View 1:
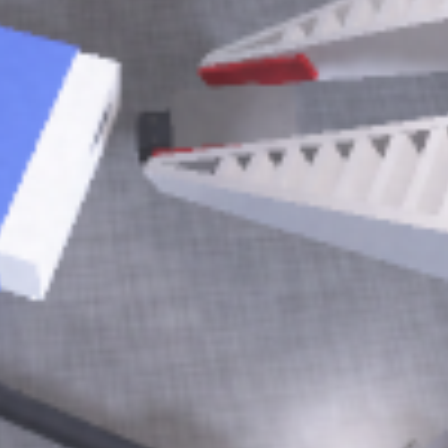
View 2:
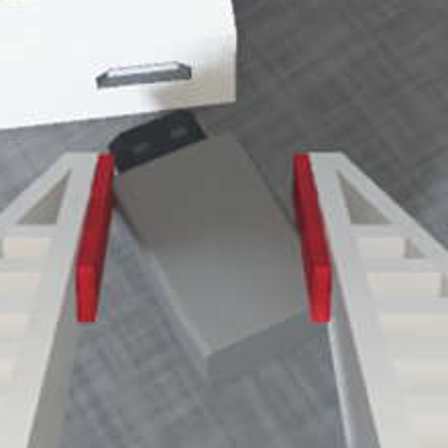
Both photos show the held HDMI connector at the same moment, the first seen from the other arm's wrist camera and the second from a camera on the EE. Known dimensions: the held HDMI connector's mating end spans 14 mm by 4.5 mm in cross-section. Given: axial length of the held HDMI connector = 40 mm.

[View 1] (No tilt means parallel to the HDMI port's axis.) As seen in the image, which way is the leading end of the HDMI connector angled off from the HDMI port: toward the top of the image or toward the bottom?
bottom

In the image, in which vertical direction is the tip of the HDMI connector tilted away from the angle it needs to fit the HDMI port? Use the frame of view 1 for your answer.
Down

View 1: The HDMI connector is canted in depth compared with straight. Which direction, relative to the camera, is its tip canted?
Toward the camera
